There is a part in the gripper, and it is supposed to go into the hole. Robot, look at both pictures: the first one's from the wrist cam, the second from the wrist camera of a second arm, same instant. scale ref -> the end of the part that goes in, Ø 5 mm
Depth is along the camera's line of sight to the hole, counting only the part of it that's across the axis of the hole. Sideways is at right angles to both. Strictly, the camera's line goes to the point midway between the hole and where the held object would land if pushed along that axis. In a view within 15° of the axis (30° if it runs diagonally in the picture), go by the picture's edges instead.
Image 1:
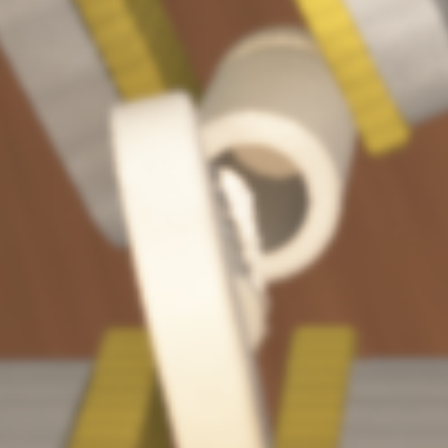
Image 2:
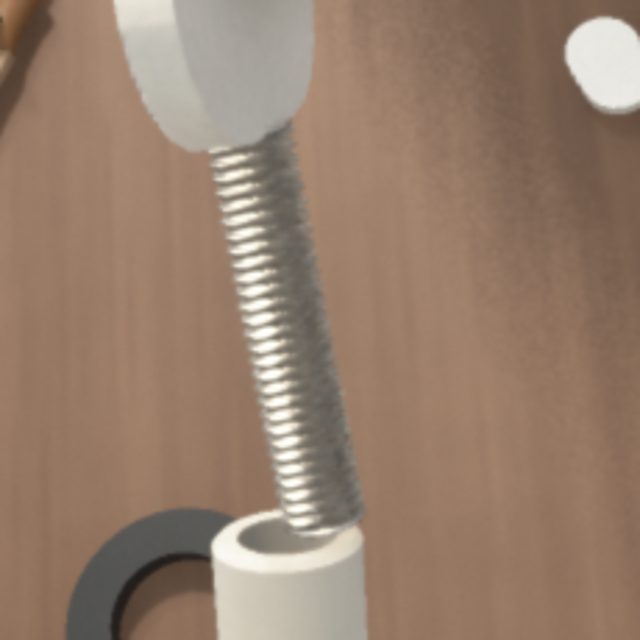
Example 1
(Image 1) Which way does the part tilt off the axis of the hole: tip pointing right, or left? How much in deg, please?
4.9 degrees left
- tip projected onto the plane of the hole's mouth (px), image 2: (326, 538)
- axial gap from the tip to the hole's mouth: 1 mm
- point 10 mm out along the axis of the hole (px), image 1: (232, 255)
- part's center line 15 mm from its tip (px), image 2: (276, 271)
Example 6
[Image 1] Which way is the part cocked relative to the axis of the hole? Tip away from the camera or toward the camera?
away
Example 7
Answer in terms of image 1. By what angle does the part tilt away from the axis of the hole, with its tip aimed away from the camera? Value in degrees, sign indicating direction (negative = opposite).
6.0
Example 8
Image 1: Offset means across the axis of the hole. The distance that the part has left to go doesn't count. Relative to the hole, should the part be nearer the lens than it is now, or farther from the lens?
Nearer
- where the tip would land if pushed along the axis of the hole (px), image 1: (205, 207)
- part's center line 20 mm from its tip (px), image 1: (207, 303)
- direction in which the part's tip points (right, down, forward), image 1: [-0.09, -0.04, 1.00]
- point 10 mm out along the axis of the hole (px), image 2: (278, 370)
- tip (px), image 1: (202, 212)
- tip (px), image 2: (325, 521)
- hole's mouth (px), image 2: (287, 535)
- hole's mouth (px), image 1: (252, 200)
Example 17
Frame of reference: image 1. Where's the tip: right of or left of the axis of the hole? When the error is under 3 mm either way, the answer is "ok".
ok
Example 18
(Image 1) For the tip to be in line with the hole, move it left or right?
right
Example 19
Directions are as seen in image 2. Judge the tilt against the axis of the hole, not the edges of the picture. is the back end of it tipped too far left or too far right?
left
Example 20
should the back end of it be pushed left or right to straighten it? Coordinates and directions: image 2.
right
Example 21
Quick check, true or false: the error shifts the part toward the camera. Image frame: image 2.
True
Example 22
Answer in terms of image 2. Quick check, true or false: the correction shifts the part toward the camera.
False
